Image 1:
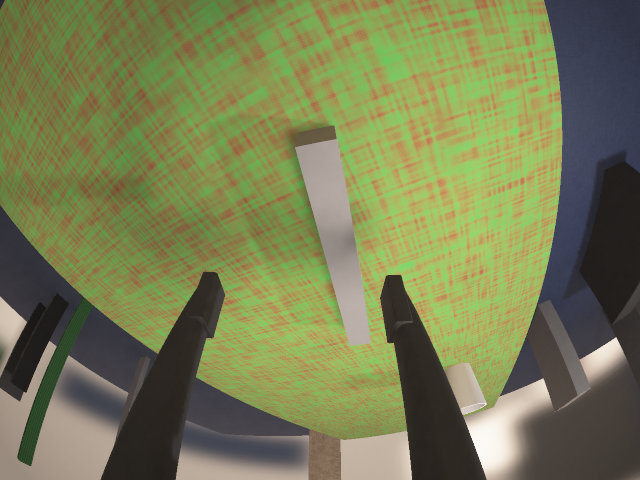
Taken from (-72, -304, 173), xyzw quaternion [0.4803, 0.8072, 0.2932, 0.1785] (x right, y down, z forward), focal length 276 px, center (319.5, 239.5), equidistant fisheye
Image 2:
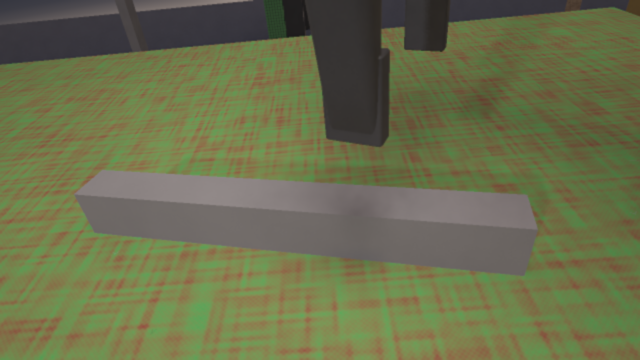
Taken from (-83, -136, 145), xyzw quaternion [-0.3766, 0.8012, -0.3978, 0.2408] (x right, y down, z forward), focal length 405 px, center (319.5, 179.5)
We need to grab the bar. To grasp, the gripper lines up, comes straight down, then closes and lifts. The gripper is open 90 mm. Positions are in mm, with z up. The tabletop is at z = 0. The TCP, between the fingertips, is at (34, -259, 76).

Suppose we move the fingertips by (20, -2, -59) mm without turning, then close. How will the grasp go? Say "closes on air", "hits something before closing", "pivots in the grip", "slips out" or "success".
hits something before closing

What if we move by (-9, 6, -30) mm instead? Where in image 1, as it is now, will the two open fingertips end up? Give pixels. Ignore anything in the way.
(247, 243) and (391, 244)

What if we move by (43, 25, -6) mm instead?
(243, 322) and (371, 325)

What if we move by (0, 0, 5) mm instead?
(219, 291) and (384, 294)

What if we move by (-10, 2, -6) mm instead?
(231, 266) and (394, 269)

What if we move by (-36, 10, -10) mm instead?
(261, 235) and (433, 238)

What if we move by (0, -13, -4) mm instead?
(201, 271) and (362, 274)

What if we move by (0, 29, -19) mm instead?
(272, 276) and (412, 277)
